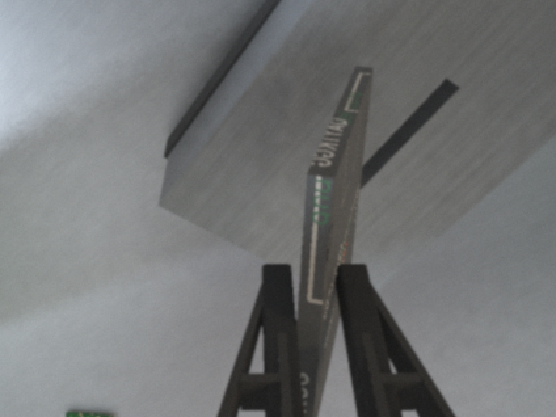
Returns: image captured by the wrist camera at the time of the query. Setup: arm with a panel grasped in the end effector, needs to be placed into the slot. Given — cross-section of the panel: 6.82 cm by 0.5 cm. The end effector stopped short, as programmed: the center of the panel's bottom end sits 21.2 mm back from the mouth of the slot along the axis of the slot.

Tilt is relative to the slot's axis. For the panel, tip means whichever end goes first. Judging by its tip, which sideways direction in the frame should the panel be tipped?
Left
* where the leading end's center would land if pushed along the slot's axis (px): [343, 138]

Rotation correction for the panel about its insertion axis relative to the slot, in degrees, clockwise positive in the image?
+34

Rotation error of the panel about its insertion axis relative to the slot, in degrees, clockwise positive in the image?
-34
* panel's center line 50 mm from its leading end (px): [327, 263]
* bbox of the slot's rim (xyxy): [312, 77, 460, 225]
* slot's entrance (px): [381, 157]
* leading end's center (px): [353, 174]
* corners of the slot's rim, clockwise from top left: [446, 77], [460, 87], [325, 225], [312, 218]

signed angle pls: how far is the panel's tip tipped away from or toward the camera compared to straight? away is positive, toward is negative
+14°

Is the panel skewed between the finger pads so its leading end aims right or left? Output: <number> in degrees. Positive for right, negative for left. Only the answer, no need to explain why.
16

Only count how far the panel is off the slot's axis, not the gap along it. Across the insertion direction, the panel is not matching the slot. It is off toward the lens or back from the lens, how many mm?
Toward the lens, 12 mm.
